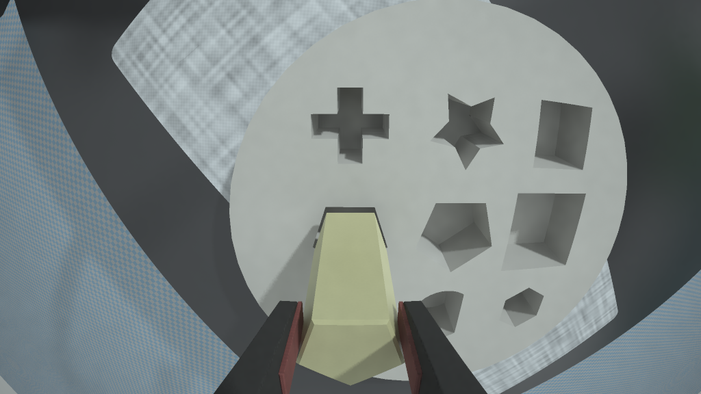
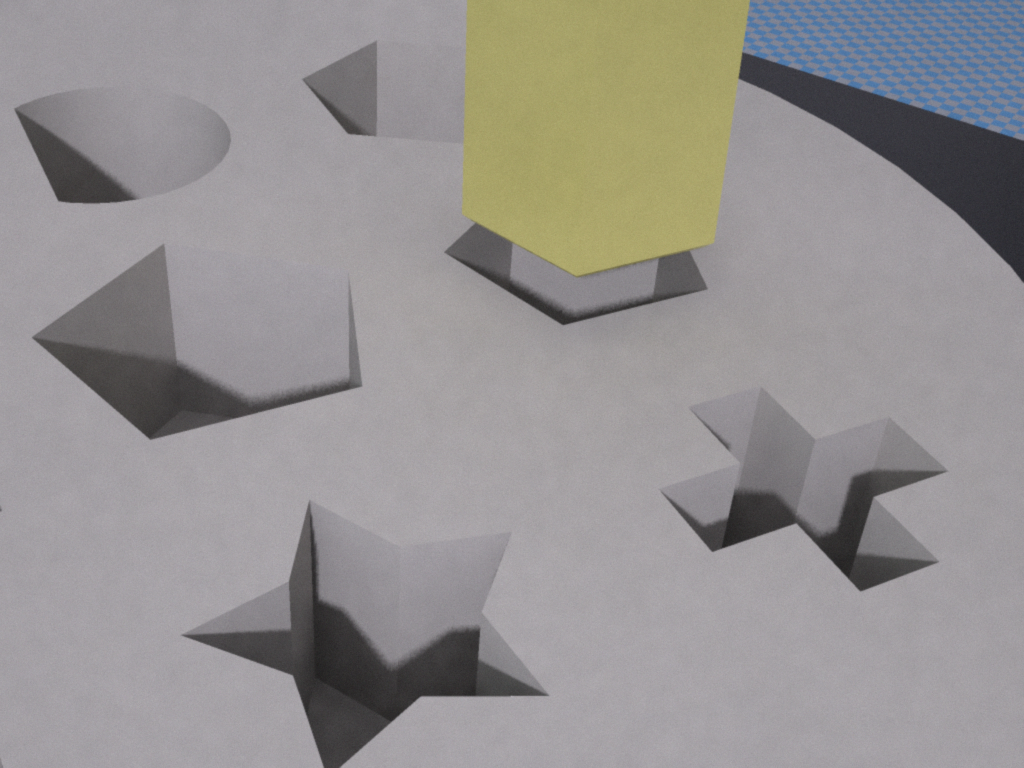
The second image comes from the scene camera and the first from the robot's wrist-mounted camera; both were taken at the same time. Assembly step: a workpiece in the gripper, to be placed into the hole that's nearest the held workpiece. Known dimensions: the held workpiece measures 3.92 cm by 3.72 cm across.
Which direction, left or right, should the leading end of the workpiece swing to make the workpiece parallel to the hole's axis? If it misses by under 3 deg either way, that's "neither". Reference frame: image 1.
neither

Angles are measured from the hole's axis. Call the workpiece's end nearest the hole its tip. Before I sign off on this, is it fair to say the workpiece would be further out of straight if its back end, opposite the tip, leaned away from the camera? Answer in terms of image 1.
Yes

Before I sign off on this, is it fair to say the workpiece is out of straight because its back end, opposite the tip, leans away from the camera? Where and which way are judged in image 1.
Yes

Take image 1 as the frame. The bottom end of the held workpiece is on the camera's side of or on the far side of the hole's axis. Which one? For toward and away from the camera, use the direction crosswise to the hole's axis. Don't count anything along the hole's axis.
camera's side
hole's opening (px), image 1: (350, 236)
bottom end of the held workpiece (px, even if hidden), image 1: (350, 239)
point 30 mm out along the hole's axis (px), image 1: (349, 266)
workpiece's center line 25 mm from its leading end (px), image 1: (350, 267)
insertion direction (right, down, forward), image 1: [0.01, -0.37, 0.93]
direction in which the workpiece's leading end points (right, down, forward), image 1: [0.00, -0.40, 0.92]
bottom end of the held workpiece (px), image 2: (590, 215)
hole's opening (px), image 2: (579, 248)
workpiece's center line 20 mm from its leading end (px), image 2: (600, 98)
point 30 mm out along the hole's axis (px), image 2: (599, 78)
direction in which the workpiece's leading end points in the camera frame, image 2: [-0.04, 0.81, 0.59]
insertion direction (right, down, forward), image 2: [-0.07, 0.79, 0.61]
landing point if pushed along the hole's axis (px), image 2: (586, 256)
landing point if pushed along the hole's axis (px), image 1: (350, 232)

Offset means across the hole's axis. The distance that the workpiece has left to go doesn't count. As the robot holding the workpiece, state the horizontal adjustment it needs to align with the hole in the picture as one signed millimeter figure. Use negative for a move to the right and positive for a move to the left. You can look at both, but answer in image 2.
+1.1 mm
